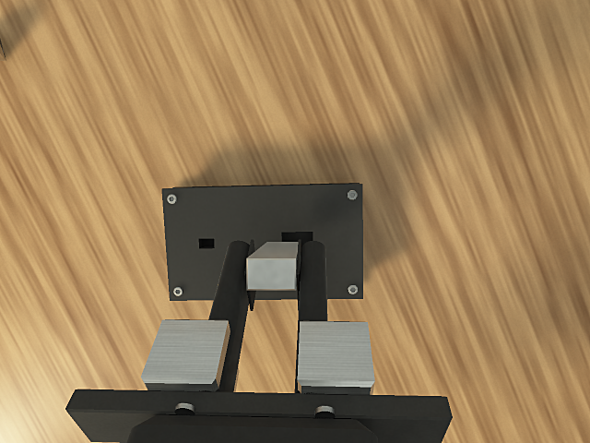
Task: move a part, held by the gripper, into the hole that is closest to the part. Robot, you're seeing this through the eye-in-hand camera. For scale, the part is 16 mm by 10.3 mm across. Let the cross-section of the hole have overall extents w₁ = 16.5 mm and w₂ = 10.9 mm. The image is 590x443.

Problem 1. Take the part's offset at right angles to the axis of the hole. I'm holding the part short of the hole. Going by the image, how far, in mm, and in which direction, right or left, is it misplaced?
6 mm, left
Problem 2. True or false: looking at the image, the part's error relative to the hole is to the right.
False
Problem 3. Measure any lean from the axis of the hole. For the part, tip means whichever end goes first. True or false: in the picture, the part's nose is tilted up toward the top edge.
False
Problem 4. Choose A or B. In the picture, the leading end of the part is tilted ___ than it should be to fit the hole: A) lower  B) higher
A
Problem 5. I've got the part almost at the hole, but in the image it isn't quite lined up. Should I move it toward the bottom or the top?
top
